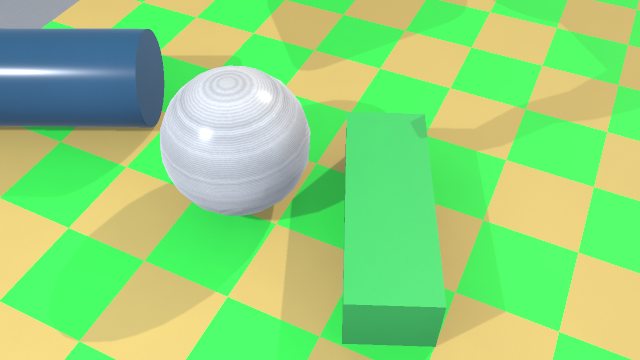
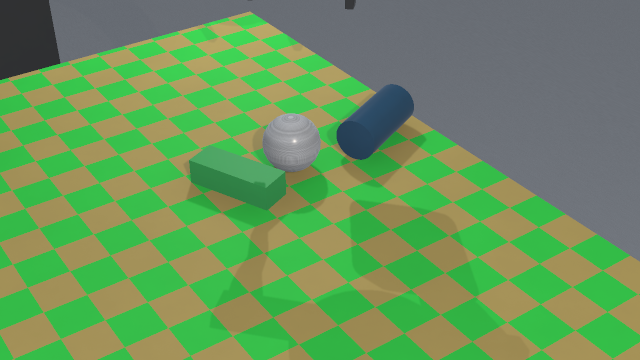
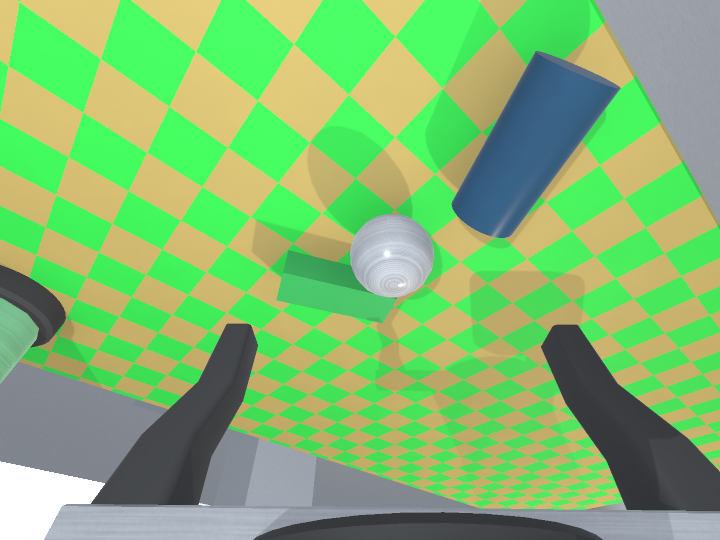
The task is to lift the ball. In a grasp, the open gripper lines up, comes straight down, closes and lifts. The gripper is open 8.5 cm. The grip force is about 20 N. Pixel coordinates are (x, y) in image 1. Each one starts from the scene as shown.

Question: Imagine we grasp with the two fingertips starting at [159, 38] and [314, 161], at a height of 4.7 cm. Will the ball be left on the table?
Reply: Yes

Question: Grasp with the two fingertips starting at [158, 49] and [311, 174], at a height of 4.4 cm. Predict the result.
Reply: It slips out of the fingers as they lift.

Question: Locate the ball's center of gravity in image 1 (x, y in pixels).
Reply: [236, 141]
